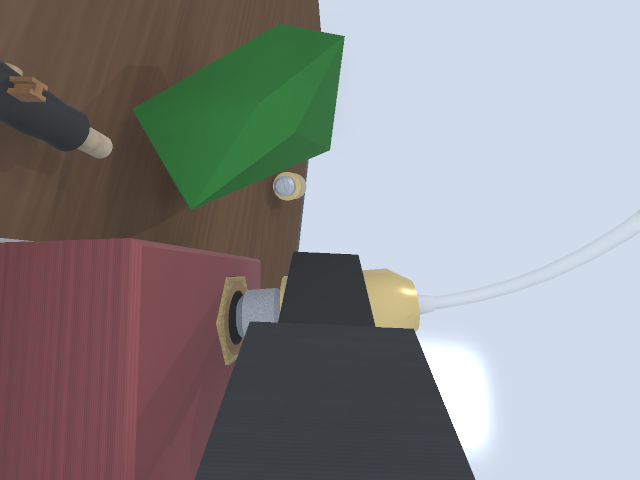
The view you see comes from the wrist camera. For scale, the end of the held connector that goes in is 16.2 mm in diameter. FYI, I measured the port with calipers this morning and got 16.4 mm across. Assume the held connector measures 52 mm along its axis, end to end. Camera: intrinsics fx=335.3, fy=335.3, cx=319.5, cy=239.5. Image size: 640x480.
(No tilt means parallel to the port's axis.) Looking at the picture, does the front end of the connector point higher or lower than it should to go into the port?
lower
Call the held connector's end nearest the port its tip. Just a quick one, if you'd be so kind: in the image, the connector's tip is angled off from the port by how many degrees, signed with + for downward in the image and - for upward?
+3°
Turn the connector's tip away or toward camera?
away
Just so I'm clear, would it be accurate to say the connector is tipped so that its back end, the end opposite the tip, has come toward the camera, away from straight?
No
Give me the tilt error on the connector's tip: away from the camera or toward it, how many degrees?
Toward the camera, 2°
